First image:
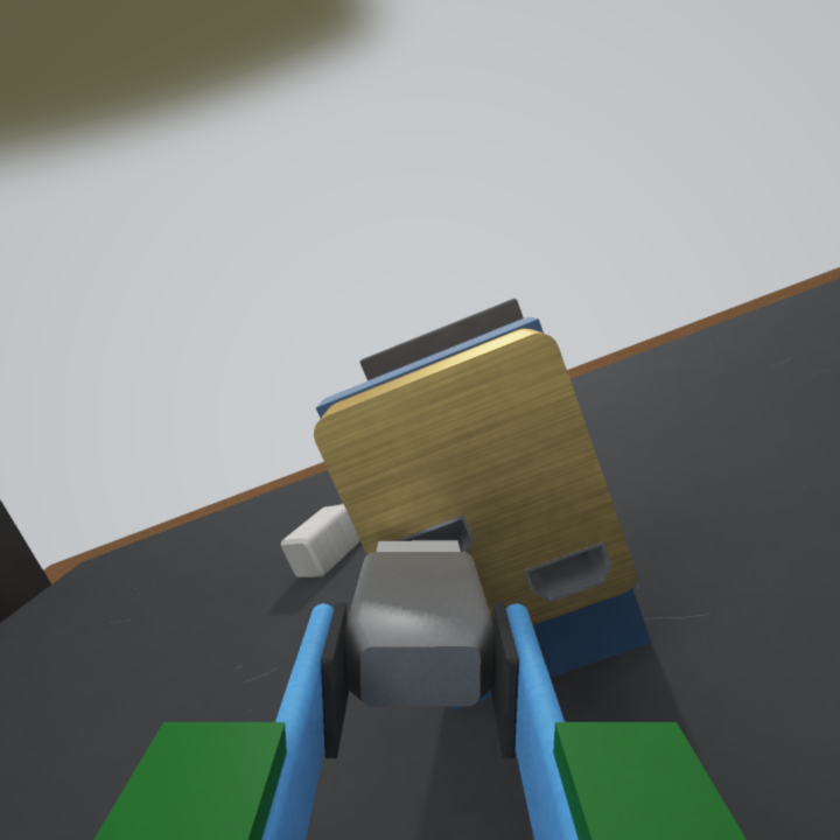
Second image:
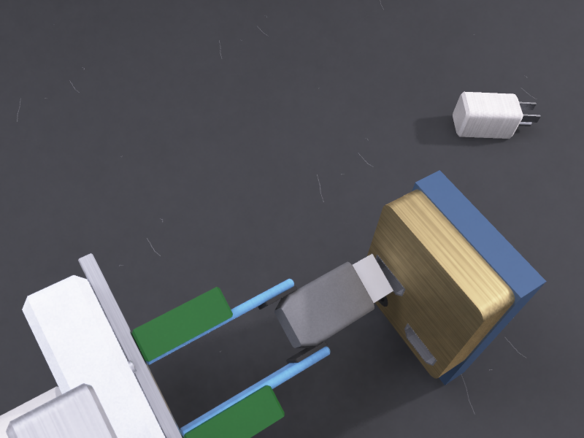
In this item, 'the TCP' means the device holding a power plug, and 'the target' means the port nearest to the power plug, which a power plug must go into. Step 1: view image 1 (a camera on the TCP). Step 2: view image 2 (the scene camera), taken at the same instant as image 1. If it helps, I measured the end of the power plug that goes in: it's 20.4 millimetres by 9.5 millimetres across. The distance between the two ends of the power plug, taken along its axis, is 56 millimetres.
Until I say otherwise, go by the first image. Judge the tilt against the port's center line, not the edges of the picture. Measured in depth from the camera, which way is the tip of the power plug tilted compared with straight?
Away from the camera
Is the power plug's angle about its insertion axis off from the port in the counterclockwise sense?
No.
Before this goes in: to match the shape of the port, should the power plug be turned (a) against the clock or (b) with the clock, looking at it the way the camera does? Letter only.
a
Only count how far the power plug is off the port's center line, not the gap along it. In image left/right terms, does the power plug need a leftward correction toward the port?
No
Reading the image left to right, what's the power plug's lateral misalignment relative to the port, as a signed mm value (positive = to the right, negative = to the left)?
-3.7 mm
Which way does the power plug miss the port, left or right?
left
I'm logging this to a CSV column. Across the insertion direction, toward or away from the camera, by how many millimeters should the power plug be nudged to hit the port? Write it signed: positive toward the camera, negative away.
1.0
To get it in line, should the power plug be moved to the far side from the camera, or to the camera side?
To the camera side, 1.0 mm.
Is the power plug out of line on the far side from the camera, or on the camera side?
On the far side from the camera, 1.0 mm.
